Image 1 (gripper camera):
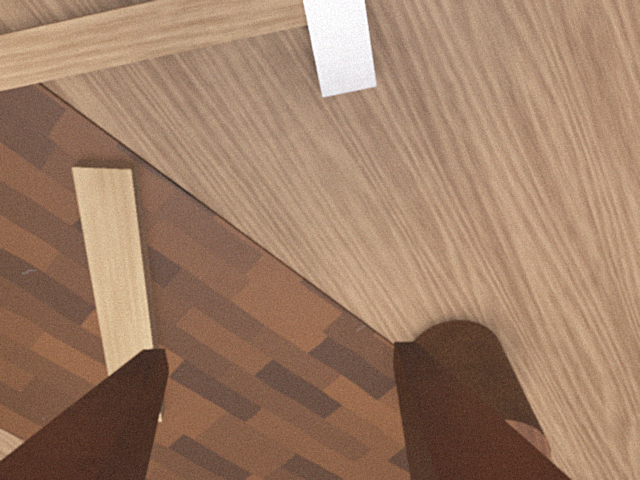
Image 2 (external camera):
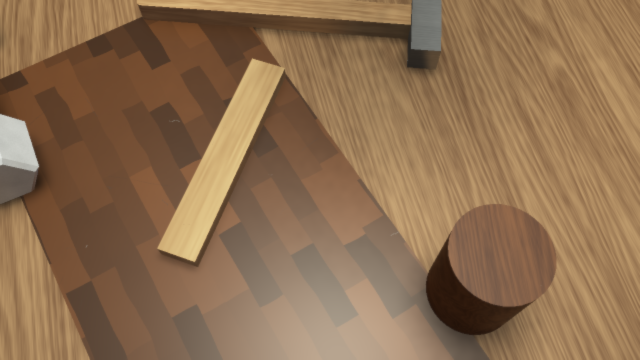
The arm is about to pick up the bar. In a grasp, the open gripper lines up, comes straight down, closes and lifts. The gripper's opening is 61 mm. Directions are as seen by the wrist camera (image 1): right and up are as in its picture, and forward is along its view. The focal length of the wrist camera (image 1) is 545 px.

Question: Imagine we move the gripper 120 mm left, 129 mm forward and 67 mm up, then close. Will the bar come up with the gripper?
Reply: No

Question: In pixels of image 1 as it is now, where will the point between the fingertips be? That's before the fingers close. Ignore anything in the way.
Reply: (63, 168)

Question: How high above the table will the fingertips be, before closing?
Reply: 6 mm

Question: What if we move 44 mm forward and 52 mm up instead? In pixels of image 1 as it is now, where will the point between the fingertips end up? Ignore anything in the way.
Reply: (289, 179)

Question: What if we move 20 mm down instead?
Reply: (280, 430)

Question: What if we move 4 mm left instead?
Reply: (265, 355)

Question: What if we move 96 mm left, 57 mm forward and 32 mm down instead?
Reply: (34, 409)
